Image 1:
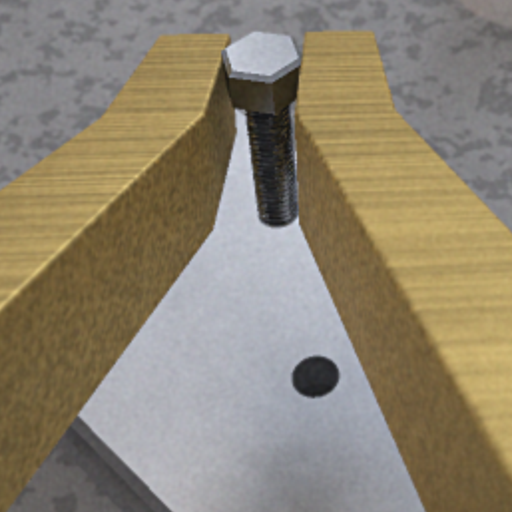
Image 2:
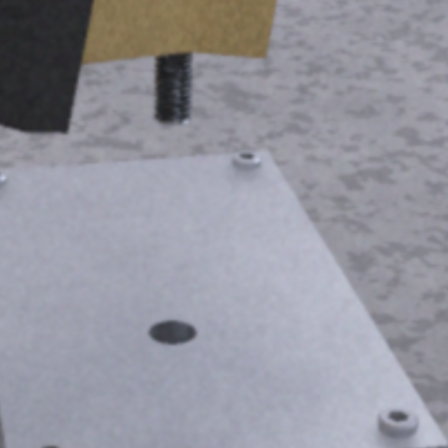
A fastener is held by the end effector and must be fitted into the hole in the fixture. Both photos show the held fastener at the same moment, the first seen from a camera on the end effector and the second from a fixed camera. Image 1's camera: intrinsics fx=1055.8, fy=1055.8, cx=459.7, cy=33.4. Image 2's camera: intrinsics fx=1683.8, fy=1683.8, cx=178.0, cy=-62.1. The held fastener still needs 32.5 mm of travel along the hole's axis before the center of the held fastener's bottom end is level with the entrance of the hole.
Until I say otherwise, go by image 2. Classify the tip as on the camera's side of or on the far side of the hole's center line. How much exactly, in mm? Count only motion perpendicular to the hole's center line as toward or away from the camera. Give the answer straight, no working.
far side, 6 mm
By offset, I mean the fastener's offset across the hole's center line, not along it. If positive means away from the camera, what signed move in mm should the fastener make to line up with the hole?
-6 mm
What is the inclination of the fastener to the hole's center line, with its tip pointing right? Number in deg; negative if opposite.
-1
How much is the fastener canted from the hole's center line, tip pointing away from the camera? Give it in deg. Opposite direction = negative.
-2
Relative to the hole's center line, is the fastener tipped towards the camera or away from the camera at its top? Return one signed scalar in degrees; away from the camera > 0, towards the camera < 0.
2
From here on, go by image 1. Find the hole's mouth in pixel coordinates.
[315, 376]
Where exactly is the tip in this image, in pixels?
[278, 213]
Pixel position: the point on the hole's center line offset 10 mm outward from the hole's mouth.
[312, 338]
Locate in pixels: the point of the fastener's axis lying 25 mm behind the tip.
[264, 75]
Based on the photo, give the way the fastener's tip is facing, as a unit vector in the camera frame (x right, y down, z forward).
[-0.03, 0.80, 0.60]
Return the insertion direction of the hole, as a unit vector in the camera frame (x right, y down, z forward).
[-0.04, 0.77, 0.63]
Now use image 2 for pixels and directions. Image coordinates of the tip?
[172, 119]
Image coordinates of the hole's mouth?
[172, 332]
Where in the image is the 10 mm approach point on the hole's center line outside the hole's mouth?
[172, 273]
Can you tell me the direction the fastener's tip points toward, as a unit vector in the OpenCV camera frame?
[-0.02, 0.97, 0.23]
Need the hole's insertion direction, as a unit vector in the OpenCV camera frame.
[-0.01, 0.96, 0.27]
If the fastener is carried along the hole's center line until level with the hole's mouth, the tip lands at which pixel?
[171, 312]
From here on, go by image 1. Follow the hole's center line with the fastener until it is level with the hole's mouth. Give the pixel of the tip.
[292, 348]
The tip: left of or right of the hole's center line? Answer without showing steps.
left
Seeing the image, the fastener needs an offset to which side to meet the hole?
The right
